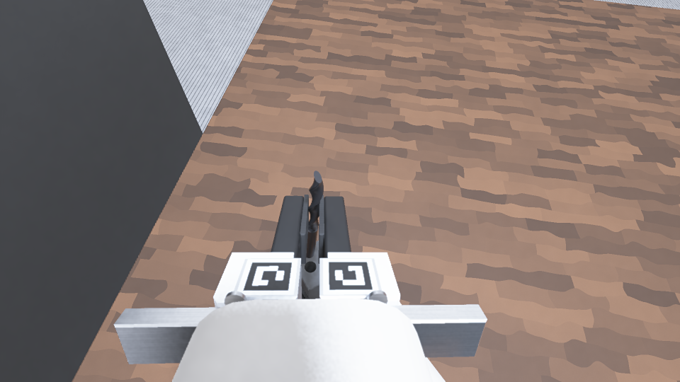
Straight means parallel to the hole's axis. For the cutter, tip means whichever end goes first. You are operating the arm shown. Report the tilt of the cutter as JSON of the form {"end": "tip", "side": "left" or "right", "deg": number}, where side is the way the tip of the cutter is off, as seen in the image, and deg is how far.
{"end": "tip", "side": "left", "deg": 2}
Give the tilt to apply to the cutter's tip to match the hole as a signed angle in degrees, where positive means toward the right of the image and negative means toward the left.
+2°
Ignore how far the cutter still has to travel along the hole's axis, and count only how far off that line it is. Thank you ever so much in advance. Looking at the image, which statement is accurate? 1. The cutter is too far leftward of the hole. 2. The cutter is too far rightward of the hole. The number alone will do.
1
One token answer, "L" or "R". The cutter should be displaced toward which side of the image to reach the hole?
R
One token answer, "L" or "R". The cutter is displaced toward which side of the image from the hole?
L
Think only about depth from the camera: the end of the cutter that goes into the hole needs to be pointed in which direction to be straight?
Toward the camera
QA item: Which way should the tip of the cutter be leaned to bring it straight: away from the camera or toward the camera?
The tip should be leaned 2° toward the camera.
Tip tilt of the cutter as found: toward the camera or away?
As found, the tip is tilted 2° away from the camera.
